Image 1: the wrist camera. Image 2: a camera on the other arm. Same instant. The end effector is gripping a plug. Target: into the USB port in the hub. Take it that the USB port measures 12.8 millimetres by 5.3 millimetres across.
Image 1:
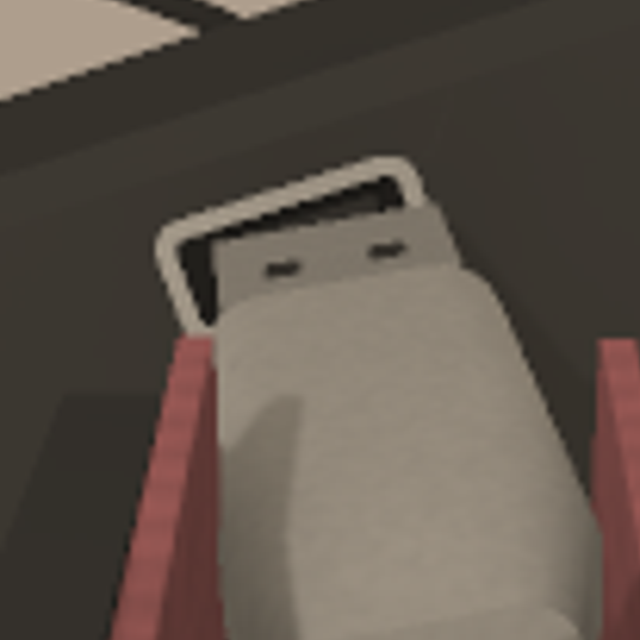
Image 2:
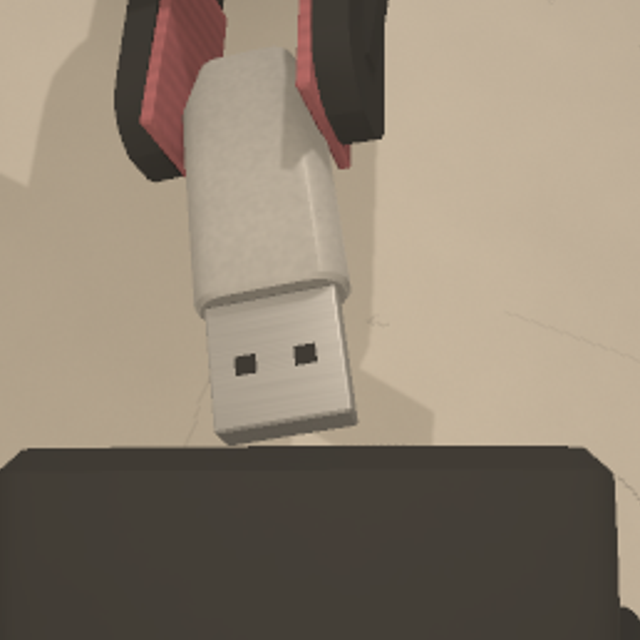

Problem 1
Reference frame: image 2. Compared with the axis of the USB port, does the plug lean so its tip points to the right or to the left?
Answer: right

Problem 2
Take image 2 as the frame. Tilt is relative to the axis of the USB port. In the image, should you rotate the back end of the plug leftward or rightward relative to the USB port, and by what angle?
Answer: Rightward, 6°

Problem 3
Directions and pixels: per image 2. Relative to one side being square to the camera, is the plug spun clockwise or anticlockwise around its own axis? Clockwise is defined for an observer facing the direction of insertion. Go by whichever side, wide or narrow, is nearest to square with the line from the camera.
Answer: clockwise

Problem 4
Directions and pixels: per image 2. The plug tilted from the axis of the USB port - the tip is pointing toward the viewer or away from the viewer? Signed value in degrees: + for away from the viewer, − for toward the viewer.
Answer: -5

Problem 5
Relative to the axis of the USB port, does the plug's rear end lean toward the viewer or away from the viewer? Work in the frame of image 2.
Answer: away

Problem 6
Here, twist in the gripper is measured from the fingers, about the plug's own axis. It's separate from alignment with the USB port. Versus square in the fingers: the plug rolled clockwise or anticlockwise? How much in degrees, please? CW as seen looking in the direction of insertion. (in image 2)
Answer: anticlockwise, 8°

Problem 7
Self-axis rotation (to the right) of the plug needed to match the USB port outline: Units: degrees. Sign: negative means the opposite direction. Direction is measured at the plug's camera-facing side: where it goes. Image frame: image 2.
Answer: 10

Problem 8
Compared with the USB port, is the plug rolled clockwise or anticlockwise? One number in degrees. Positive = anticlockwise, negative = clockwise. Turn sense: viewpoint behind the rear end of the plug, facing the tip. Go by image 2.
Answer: -10
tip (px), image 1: [331, 260]
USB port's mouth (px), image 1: [298, 252]
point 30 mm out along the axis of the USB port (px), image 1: [256, 482]
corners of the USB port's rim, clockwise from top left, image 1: [171, 242], [395, 171], [426, 261], [204, 331]
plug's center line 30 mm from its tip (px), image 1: [401, 535]
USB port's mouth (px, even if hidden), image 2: [310, 460]
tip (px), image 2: [287, 429]
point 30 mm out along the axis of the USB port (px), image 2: [308, 153]
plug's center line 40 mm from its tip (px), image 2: [248, 77]
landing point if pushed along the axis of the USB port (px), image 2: [287, 460]
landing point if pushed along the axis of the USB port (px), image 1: [333, 245]

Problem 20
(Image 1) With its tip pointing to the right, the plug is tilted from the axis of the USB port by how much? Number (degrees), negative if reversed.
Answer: -8

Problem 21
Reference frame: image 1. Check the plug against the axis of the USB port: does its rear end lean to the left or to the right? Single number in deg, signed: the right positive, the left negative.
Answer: 8
